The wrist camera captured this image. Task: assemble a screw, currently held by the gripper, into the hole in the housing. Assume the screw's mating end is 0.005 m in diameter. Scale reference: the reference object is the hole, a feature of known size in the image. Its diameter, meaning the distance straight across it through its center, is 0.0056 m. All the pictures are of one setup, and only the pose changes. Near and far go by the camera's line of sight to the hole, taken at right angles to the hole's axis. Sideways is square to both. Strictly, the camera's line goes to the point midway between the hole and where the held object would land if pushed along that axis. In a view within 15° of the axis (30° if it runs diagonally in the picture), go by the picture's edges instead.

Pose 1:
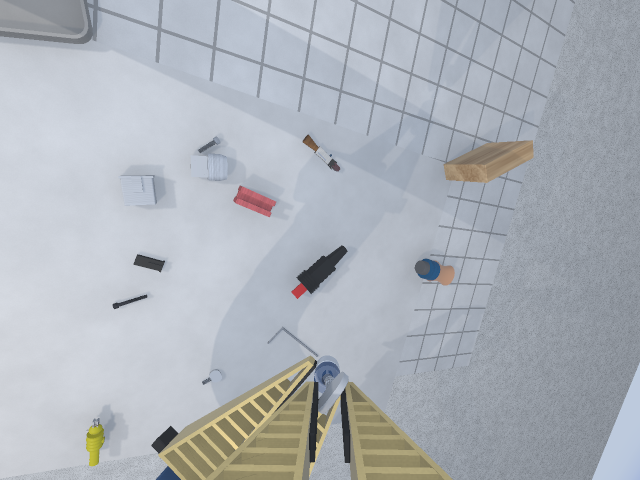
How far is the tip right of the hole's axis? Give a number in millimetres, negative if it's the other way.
1.1

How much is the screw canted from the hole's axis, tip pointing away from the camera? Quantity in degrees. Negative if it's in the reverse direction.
1

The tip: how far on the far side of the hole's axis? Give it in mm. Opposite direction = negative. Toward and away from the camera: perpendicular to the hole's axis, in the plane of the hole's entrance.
-1.3

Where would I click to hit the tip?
(329, 380)

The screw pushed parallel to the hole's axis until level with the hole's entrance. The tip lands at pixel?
(329, 377)

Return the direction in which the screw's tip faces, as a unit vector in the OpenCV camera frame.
[-0.04, 0.18, 0.98]

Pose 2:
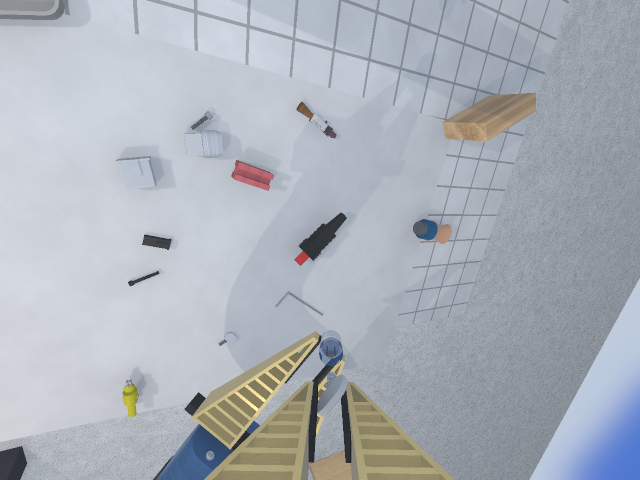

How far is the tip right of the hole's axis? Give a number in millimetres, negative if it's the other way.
0.0

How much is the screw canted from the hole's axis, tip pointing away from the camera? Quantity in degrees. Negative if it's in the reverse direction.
0

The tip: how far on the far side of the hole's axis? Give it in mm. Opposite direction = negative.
0.0

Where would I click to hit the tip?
(331, 376)

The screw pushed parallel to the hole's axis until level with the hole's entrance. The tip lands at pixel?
(331, 354)

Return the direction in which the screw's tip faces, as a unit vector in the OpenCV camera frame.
[0.03, -0.01, 1.00]

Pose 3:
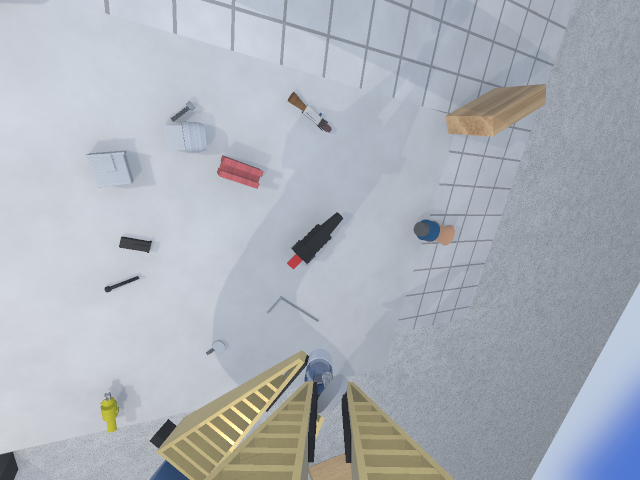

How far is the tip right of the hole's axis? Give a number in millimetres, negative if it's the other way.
4.0

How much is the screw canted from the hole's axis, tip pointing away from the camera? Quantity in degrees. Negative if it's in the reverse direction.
0

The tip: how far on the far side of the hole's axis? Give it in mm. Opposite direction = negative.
-2.2

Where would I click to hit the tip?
(327, 376)

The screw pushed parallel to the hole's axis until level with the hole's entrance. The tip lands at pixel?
(327, 375)

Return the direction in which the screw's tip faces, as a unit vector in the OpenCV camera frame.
[-0.09, -0.01, 1.00]

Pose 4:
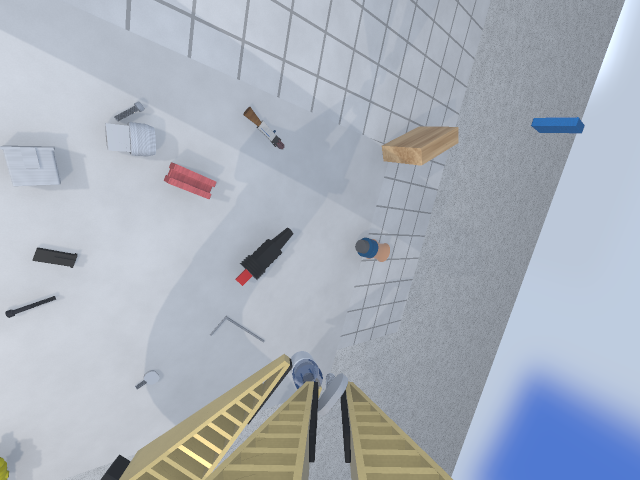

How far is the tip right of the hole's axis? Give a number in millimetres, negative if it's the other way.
9.1

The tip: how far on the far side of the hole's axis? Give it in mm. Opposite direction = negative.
5.3

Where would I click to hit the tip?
(330, 378)

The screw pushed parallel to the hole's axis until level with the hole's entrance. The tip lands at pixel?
(330, 377)

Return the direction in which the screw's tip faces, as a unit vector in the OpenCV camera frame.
[-0.01, 0.06, 1.00]

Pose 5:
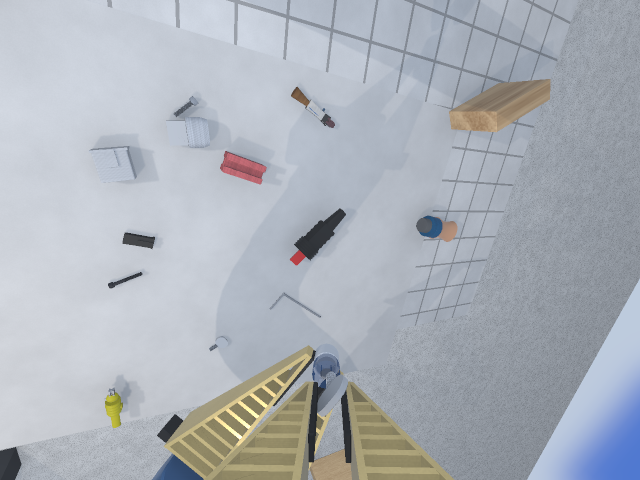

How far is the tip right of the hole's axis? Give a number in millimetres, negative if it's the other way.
2.5

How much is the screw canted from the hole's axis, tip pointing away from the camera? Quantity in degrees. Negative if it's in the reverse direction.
0

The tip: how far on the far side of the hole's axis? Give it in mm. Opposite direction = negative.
0.3

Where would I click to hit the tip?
(331, 376)

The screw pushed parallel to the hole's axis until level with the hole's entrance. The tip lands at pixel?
(331, 375)

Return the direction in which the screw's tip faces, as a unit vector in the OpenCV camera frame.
[0.02, -0.01, 1.00]

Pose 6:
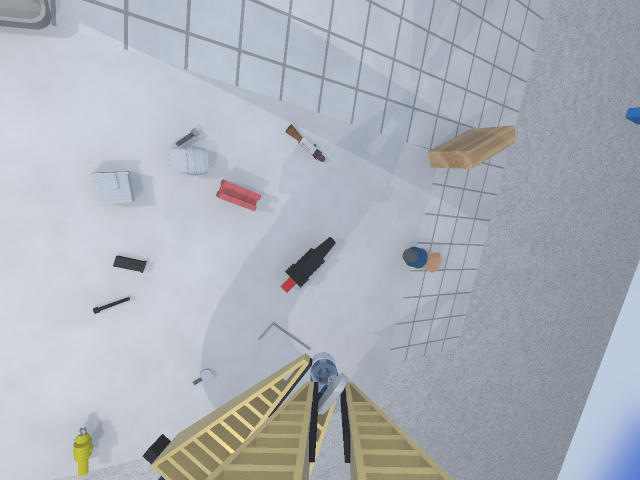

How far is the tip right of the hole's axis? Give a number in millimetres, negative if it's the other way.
4.1

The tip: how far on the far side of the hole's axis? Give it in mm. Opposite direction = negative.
0.8

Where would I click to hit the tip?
(333, 379)

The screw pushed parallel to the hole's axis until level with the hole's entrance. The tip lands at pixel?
(332, 378)

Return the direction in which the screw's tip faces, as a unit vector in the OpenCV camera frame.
[0.07, 0.12, 0.99]

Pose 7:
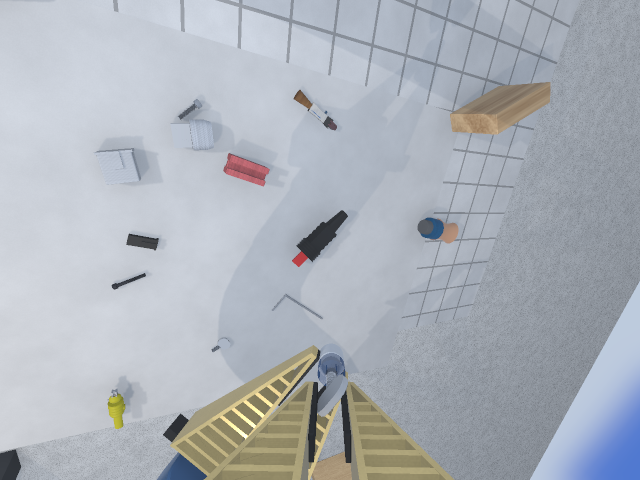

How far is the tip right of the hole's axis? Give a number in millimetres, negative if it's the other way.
-0.1

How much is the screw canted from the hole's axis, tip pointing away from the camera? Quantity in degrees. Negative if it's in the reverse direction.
0

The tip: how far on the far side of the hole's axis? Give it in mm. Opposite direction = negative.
-0.1

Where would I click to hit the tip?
(331, 376)

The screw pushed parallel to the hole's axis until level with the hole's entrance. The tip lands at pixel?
(331, 373)

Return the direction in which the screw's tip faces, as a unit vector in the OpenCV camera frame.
[0.03, -0.02, 1.00]

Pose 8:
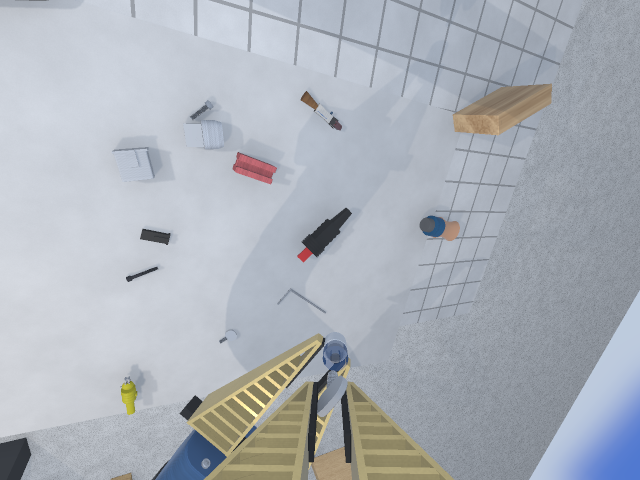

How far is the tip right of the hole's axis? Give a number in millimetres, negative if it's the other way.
-1.5

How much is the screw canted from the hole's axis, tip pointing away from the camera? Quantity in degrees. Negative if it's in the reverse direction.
-3

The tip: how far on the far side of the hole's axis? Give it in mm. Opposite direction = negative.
1.2

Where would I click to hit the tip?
(332, 375)

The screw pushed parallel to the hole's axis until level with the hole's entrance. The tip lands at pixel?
(332, 360)

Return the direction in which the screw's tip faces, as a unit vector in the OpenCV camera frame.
[0.08, -0.07, 0.99]
